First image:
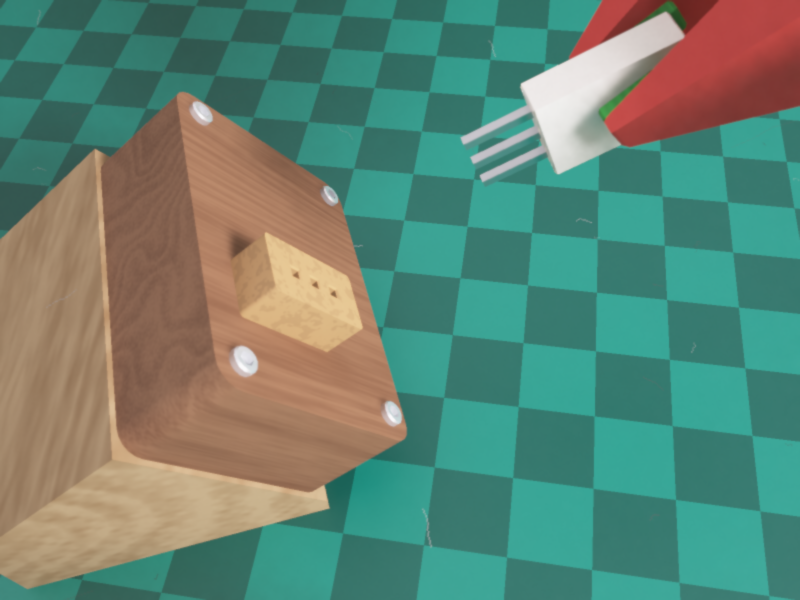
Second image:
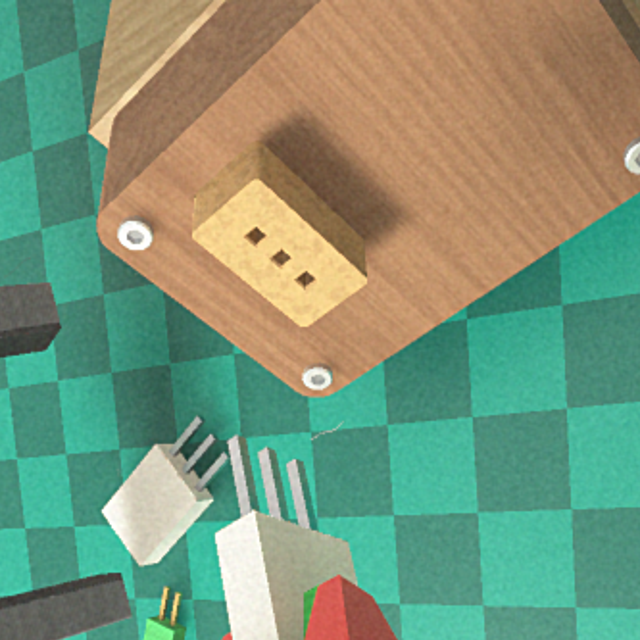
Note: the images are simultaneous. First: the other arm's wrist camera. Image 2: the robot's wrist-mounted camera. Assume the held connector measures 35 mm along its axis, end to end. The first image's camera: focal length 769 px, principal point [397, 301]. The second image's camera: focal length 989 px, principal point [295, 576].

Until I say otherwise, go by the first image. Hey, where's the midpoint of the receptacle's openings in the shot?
[315, 282]
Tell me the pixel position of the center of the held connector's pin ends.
[473, 163]
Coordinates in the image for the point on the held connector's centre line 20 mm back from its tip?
[590, 106]
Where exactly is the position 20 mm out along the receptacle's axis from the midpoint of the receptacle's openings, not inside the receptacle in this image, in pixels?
[400, 221]
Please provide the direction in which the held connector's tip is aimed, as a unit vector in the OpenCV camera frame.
[-0.89, 0.41, 0.20]
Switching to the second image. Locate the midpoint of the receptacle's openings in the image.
[281, 258]
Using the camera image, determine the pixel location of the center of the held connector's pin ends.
[266, 451]
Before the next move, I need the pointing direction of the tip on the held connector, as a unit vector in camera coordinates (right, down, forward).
[-0.18, -0.91, 0.38]
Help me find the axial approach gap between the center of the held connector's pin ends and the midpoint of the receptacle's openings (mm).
36.6 mm
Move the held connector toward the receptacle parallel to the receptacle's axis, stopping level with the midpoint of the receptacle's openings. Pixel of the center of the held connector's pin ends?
[266, 253]
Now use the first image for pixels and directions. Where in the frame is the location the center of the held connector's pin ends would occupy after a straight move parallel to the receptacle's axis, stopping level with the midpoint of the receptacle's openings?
[308, 282]
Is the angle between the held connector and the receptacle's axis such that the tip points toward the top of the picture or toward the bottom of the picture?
Up
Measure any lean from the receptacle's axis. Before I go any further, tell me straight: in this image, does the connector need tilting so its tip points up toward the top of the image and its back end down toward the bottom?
No
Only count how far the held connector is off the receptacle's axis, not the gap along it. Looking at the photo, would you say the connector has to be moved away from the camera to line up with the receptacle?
Yes
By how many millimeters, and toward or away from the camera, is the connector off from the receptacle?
2.2 mm toward the camera.
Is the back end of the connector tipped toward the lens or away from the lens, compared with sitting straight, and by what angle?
Away from the lens, 11°
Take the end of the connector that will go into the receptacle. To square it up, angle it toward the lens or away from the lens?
Away from the lens
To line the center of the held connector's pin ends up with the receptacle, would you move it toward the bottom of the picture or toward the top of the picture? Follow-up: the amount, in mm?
Down, 0.8 mm
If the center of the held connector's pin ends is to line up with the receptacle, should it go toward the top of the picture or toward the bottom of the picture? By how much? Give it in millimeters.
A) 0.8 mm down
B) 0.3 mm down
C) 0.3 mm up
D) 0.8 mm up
A
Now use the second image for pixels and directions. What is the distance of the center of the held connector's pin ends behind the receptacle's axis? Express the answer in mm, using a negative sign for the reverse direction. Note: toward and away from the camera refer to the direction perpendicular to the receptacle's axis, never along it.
-0.9
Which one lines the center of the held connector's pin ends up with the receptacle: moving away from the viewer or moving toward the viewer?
Away
